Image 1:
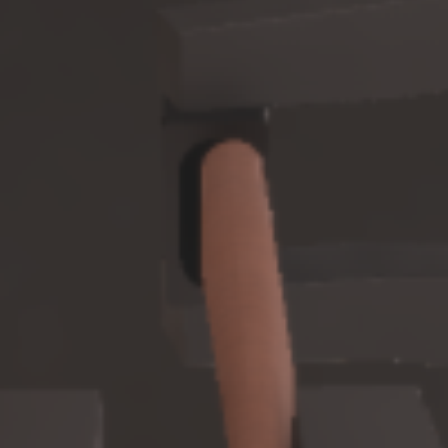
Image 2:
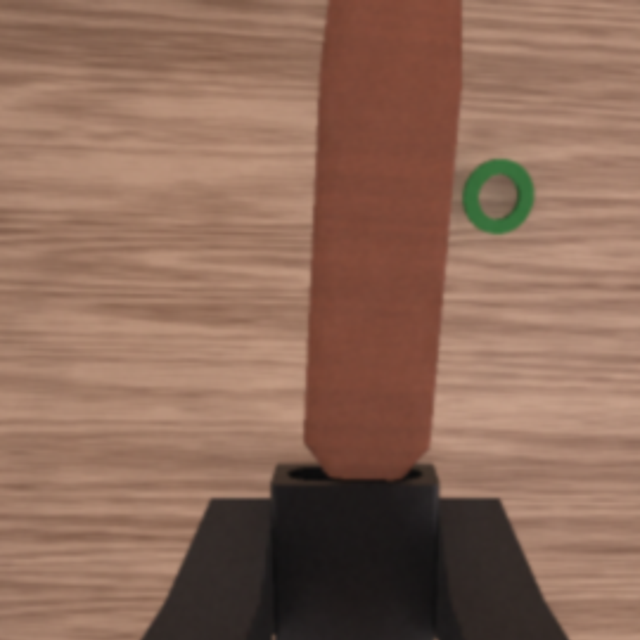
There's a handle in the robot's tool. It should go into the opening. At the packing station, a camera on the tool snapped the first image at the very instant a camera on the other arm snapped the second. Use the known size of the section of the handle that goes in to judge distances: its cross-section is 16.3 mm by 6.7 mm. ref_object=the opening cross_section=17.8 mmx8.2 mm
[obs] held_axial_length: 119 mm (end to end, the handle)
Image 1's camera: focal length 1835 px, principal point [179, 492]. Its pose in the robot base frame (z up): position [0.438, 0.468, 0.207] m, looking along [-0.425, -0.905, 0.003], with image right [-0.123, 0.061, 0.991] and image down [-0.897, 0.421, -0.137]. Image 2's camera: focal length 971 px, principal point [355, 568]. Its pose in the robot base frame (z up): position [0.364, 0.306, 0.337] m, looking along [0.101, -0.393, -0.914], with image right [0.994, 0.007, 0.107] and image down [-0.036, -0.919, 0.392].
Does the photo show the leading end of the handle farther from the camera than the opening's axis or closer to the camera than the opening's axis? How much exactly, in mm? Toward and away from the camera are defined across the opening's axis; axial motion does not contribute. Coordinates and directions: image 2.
closer, 2.6 mm
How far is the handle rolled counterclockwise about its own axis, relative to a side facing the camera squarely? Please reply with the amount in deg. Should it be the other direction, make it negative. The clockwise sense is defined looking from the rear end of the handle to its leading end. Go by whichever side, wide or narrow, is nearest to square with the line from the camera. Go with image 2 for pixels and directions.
9.7
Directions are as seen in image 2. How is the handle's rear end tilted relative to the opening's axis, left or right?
right
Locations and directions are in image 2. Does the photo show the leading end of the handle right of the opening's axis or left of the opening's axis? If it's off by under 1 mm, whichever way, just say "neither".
right
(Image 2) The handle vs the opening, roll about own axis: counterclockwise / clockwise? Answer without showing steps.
counterclockwise
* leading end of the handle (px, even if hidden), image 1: [238, 205]
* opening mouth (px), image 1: [215, 215]
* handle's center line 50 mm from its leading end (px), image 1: [249, 336]
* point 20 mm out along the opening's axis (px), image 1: [218, 272]
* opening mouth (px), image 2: [355, 473]
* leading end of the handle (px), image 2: [365, 475]
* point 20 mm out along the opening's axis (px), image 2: [355, 316]
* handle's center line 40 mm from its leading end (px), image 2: [387, 135]
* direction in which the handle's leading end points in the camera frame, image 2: [-0.06, 0.94, 0.32]
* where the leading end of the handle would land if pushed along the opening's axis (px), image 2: [365, 478]
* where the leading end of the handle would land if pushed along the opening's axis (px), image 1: [238, 204]
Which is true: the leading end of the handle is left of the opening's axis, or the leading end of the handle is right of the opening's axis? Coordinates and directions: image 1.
right
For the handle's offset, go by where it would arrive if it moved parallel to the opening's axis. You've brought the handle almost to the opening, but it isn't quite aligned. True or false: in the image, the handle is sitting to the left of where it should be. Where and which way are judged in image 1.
False
